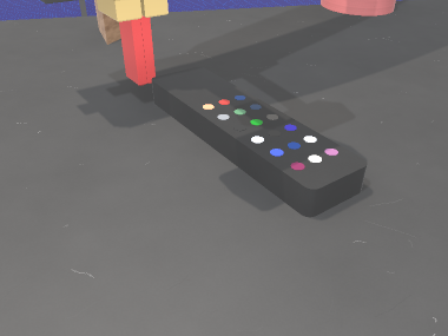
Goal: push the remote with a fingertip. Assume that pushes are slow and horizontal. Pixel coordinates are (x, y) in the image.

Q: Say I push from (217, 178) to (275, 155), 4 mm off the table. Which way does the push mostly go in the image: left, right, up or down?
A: right

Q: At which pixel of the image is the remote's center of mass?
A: (243, 127)

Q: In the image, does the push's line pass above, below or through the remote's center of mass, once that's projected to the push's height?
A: Below it

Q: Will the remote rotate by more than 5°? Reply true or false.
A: true
